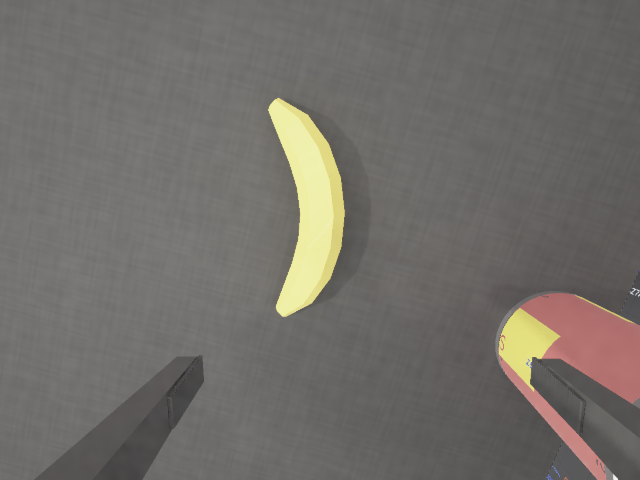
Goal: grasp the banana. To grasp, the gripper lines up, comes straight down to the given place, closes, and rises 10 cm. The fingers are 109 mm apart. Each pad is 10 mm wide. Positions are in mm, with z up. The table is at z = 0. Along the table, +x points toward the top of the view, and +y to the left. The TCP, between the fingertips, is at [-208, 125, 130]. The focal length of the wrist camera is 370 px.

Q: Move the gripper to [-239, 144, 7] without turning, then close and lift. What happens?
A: A finger catches its edge, and pushes it aside.

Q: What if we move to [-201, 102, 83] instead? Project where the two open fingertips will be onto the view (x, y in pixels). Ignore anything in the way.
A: [288, 302] and [529, 302]

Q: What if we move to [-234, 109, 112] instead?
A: [262, 406] and [542, 409]

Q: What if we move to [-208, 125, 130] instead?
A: [203, 367] and [530, 369]
